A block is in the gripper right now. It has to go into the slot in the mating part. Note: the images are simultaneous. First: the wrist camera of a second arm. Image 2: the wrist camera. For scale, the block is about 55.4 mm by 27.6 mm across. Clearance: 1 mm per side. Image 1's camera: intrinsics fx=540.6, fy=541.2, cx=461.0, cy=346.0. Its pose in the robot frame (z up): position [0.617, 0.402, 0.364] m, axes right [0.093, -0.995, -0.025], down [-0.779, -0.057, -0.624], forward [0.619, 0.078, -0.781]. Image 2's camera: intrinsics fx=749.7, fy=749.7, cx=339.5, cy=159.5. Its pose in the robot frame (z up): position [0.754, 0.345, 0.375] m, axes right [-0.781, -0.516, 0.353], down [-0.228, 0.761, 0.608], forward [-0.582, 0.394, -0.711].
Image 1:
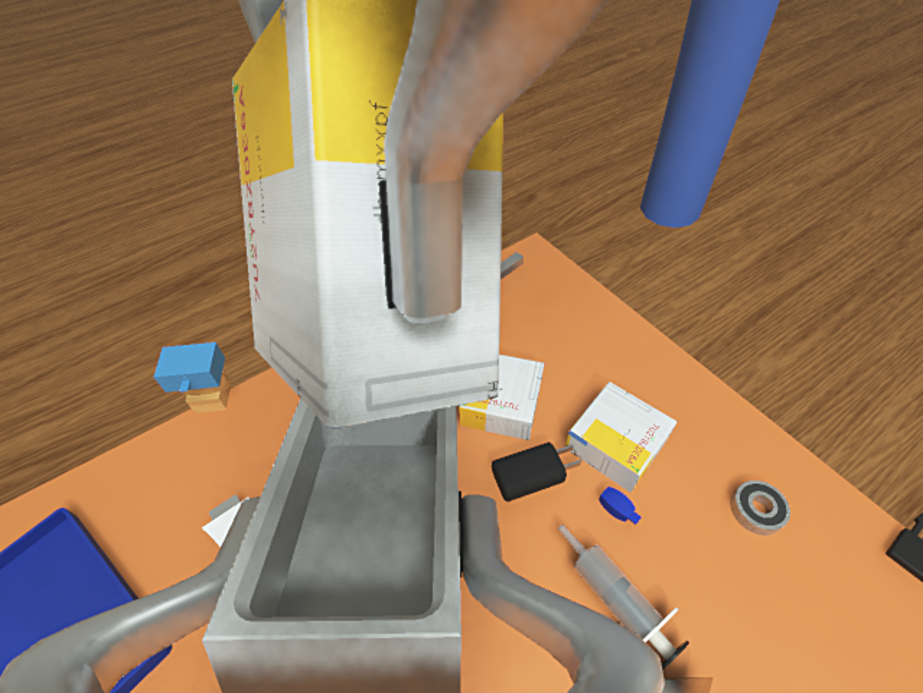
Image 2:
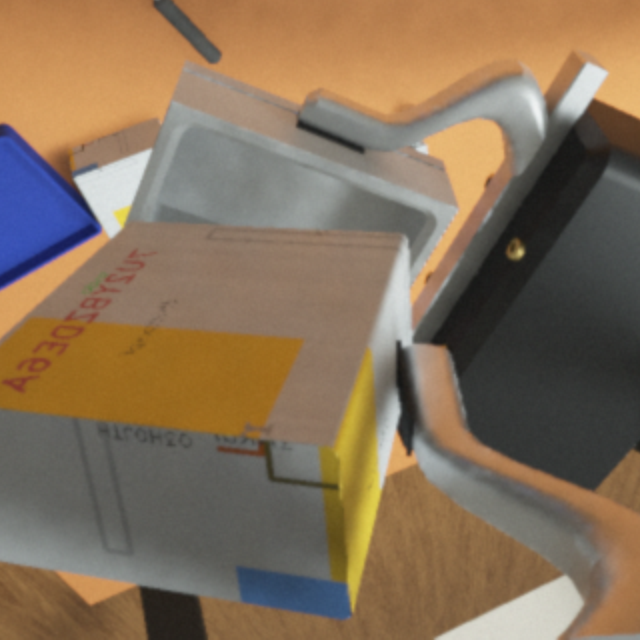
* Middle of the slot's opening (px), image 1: [362, 478]
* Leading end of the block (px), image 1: [357, 368]
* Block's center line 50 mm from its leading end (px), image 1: [345, 78]
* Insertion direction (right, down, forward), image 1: [-0.01, 0.87, 0.50]
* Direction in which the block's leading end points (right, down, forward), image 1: [0.00, 0.97, 0.22]
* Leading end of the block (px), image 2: [267, 291]
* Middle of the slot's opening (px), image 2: [287, 228]
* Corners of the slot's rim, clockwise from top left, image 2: [184, 127], [432, 219], [374, 314], [141, 238]
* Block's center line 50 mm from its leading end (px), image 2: [147, 487]
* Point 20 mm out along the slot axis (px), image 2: [285, 285]
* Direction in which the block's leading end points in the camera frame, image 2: [0.23, -0.36, 0.90]
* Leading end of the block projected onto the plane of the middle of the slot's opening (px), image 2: [272, 221]
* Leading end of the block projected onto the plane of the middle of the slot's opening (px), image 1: [367, 466]
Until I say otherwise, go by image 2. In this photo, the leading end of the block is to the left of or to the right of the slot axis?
Left
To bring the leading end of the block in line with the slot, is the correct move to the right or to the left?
Right
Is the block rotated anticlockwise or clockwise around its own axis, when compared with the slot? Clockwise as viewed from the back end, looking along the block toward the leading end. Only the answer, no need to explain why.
Anticlockwise
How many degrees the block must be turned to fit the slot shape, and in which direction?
29° clockwise
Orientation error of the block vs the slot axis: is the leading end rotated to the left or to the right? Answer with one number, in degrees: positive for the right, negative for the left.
16
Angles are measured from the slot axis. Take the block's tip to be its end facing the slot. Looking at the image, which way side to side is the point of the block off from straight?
Right
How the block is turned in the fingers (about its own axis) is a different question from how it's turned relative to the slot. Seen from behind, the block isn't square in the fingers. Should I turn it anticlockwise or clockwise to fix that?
clockwise
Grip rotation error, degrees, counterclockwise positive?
+4°
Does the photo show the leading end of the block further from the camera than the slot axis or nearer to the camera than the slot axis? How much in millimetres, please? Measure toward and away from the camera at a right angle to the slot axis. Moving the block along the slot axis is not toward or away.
Nearer, 2 mm
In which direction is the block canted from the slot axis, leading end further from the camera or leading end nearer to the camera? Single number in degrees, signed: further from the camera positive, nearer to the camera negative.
6
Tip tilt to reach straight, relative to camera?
6° toward the camera.
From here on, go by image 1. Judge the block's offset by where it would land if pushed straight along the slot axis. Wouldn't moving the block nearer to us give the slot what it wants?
Yes
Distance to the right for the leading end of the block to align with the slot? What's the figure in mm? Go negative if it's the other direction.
-1
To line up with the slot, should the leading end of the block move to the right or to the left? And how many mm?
Left, 1 mm
